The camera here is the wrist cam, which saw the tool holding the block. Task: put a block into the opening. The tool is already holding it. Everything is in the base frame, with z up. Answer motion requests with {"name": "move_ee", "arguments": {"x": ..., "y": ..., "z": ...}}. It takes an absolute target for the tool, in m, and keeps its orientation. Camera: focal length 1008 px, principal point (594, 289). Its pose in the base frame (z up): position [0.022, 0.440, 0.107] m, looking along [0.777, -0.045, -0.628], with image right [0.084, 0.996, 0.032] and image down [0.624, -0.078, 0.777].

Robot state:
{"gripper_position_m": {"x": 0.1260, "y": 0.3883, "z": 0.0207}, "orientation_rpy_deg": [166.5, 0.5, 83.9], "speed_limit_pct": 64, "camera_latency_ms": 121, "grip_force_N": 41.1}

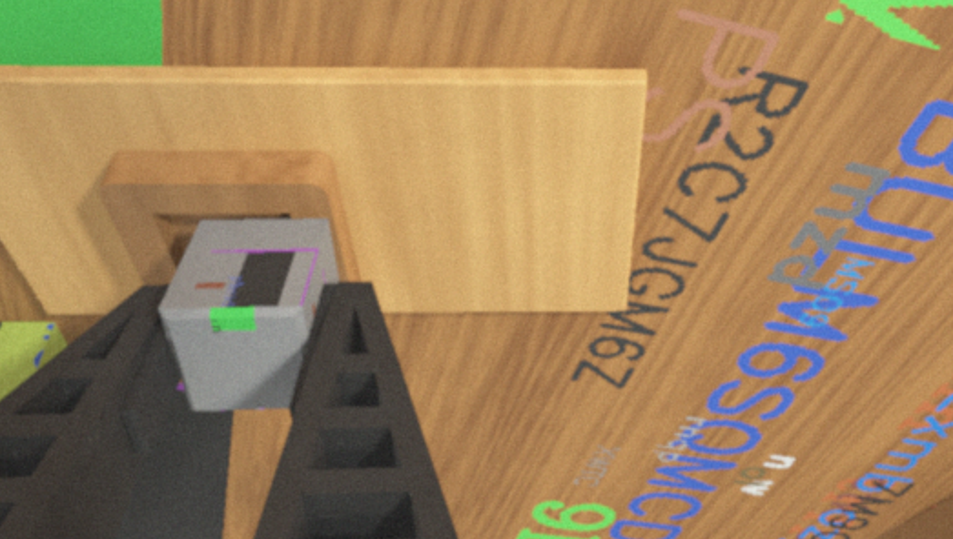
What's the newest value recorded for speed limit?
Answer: 64%
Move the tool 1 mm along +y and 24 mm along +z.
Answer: {"name": "move_ee", "arguments": {"x": 0.1260, "y": 0.3893, "z": 0.0447}}
